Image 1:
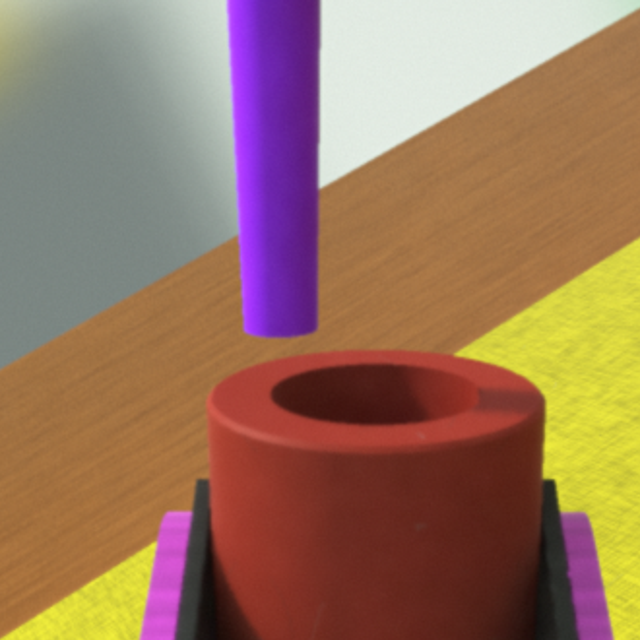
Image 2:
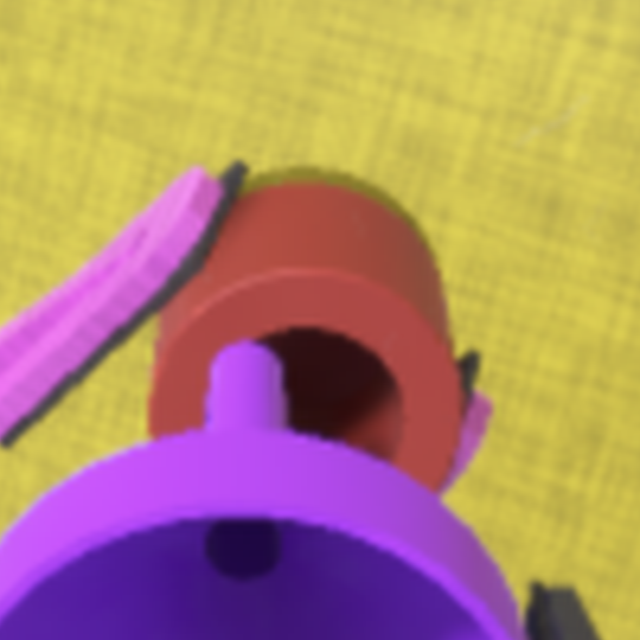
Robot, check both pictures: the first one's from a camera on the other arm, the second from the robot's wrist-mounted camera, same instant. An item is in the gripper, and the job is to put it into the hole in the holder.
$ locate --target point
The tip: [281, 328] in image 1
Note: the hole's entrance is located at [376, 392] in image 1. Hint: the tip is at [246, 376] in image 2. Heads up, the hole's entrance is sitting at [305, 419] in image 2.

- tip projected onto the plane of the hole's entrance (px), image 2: [247, 354]

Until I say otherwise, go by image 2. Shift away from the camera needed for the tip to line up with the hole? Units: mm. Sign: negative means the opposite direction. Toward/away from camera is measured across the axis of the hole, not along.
5.7

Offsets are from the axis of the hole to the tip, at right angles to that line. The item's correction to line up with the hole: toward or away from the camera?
Away
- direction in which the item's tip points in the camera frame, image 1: [0.00, 0.94, 0.34]
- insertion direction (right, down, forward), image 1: [0.00, 0.94, 0.34]
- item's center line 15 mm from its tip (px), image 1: [276, 127]
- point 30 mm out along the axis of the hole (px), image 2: [309, 583]
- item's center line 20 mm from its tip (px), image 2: [244, 479]
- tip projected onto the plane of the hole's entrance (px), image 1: [282, 387]
